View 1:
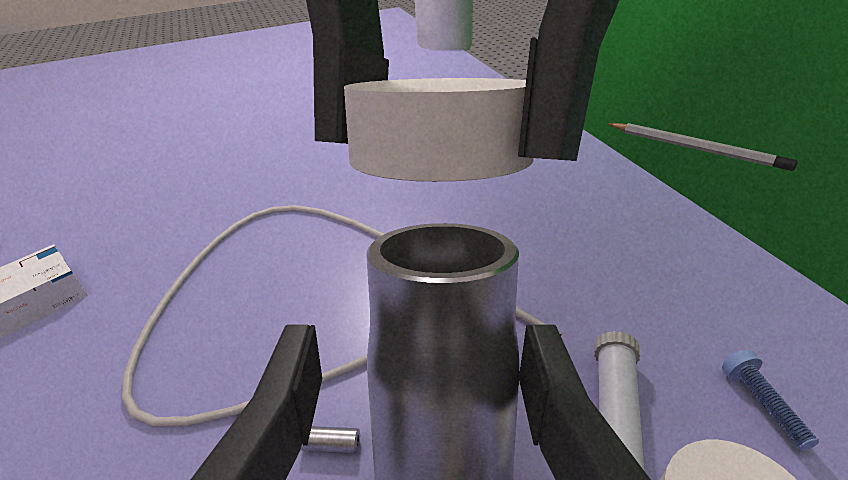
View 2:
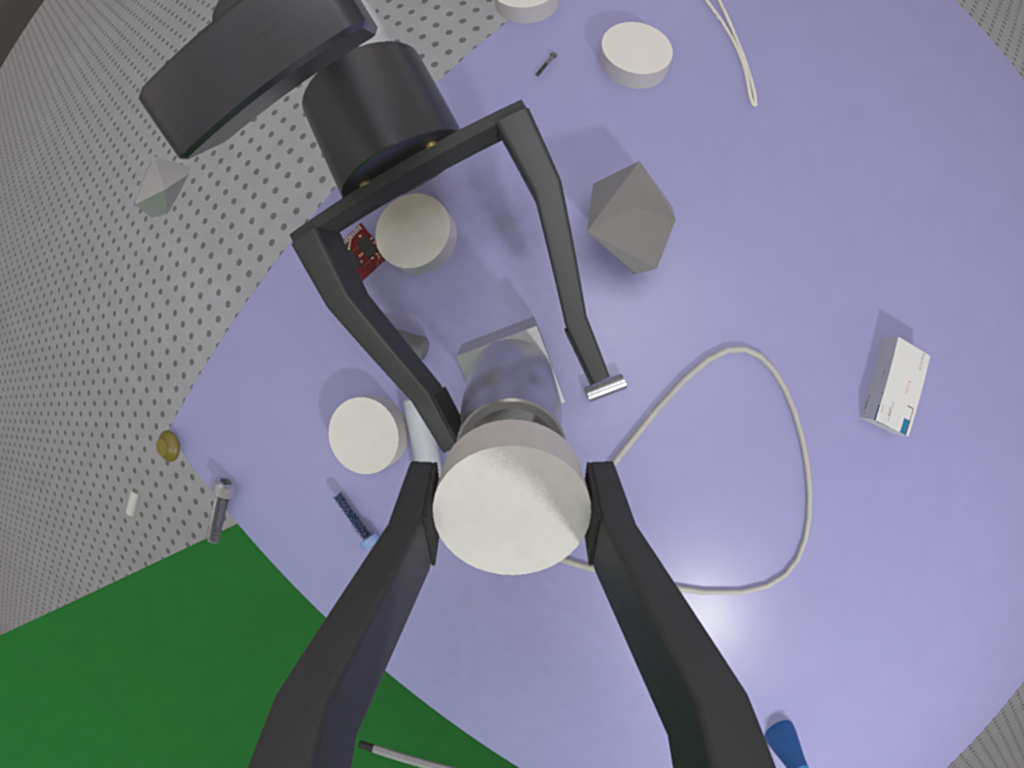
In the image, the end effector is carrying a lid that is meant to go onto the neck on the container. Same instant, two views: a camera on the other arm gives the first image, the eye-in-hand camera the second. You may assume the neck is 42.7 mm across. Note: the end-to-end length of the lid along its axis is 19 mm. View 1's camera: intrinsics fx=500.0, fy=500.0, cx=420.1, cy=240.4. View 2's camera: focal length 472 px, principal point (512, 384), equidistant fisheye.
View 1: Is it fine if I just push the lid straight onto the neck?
Yes. It's lined up and straight, so push it straight on.
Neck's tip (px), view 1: (442, 247)
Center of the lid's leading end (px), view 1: (440, 159)
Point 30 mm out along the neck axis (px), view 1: (441, 140)
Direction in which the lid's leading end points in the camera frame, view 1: [0.02, 0.93, 0.36]
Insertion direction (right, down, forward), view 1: [0.02, 0.93, 0.36]
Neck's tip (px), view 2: (511, 450)
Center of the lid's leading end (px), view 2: (512, 484)
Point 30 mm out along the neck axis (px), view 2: (511, 492)
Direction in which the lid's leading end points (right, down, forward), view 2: [0.00, -0.32, 0.95]
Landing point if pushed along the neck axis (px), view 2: (512, 450)
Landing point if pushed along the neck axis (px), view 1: (441, 246)
